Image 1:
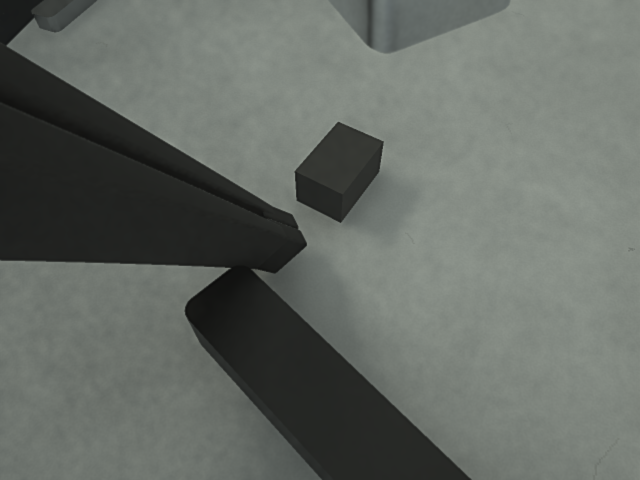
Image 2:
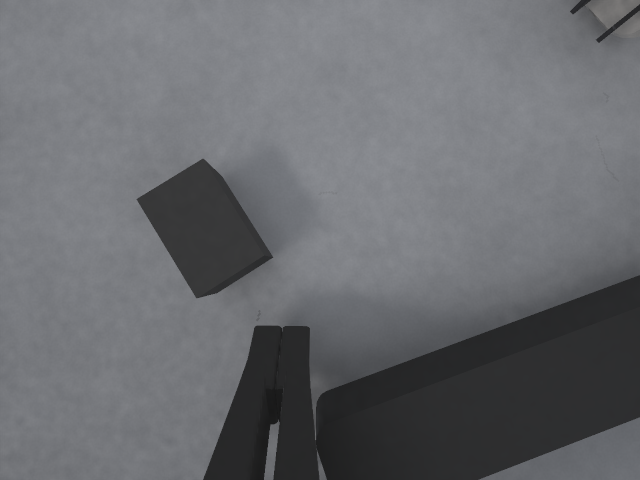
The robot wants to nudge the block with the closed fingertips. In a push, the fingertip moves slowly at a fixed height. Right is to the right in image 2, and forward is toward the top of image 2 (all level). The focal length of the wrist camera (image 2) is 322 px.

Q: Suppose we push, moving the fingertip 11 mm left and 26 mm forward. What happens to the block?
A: It slides, and turns counterclockwise by about 5° (seen from above).
